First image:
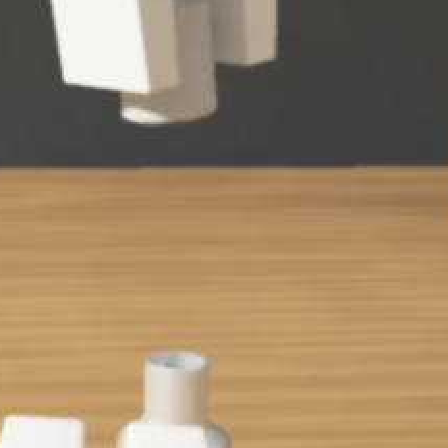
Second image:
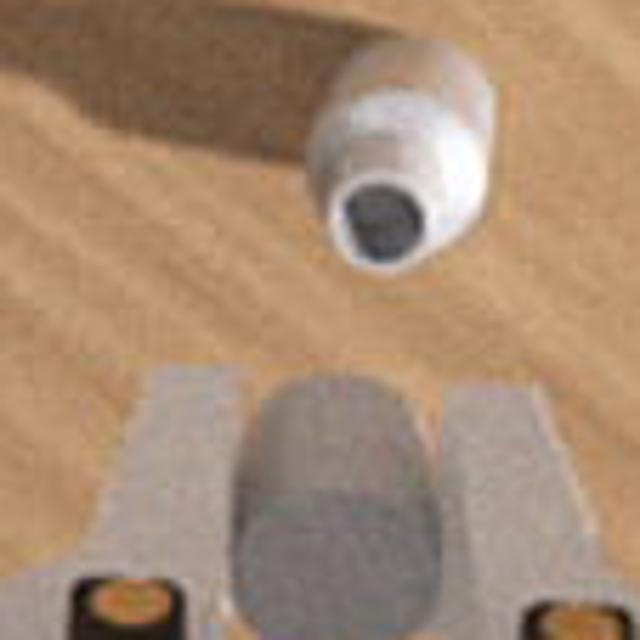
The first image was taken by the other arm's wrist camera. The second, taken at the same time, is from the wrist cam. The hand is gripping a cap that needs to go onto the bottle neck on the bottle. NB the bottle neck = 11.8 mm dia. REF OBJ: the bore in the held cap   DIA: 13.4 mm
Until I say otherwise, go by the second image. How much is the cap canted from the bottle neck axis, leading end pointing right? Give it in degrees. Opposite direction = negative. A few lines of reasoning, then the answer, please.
Leading end at [334, 453]
10 mm back along its center line: [335, 516]
If it were straight, that would be at [318, 515]
The difference has a component of 16.4 px right
At about 12.56 px/mm, that's 16.4 / 12.56 = 1.3 mm
Its back end leans asin(1.3 / 10) = 7° that way, so its leading end points left
=> -7
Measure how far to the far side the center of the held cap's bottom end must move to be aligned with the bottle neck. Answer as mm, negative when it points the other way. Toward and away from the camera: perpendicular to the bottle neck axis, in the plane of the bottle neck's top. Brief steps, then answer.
The second image: leading end at [334, 453], bottle neck at [380, 223]
The first image: leading end at [169, 112], bottle neck at [177, 360]
Let g be the gap along the axis, d the offset away from the second image's camera, and s the offset to the right in the second image
s ≈ 1.3 mm
In the second image it looks 20.0 mm out along the axis: 0.39 g + 0.92 d - 0.01 s = 20.0
In the first image it looks 43.2 mm out along the axis: 0.96 g + 0.24 d - 0.17 s = 43.2
Solving: g = 44.5 mm, d = 2.9 mm
=> -2.9
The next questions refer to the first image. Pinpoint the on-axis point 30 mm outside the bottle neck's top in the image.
[182, 198]
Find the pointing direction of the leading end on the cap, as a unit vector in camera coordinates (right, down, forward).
[0.09, 0.92, 0.38]
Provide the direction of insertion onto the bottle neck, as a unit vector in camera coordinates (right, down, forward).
[-0.01, 0.95, 0.30]
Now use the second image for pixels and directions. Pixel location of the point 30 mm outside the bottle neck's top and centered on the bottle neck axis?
[347, 344]
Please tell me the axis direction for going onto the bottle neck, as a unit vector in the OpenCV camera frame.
[0.12, -0.42, 0.90]
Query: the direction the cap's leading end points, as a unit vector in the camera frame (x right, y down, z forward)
[-0.01, -0.44, 0.90]
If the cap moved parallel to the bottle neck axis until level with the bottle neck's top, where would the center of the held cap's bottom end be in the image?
[386, 249]
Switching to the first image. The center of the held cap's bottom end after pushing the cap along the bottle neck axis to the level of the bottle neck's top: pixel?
[163, 357]
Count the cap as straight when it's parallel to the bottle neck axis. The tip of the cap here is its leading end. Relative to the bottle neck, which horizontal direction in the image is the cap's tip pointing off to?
Right
